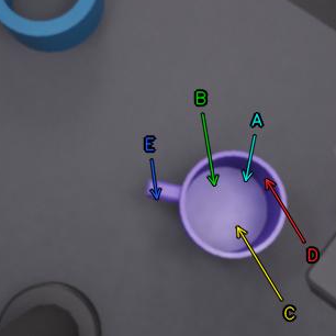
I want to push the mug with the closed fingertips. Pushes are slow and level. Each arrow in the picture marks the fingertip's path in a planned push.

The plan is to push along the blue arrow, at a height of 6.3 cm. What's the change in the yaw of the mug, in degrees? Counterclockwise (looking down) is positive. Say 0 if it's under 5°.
16
